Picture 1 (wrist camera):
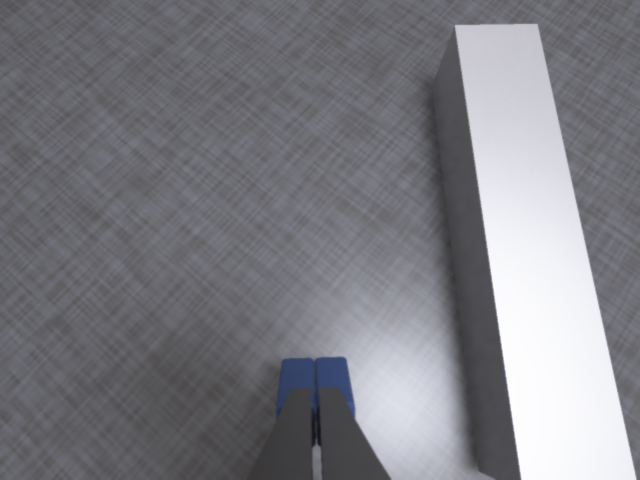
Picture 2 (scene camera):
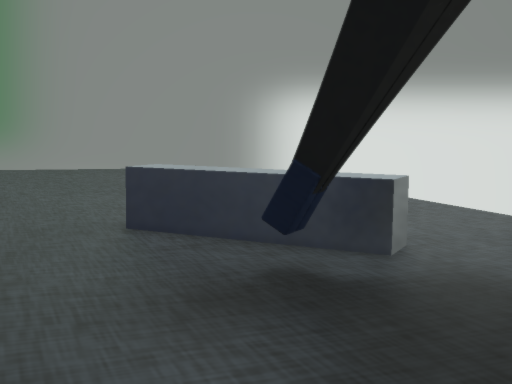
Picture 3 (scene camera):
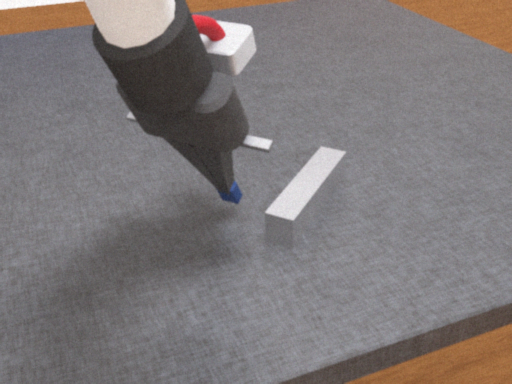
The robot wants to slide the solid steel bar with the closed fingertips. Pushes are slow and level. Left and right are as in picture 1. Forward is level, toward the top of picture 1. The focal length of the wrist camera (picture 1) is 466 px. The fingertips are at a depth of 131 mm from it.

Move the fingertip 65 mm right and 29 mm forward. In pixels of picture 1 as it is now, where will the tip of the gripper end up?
(528, 275)

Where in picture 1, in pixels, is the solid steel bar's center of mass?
(509, 237)

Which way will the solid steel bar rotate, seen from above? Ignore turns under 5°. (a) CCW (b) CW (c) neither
a

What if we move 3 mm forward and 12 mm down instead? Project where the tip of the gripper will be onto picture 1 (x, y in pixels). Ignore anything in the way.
(314, 365)
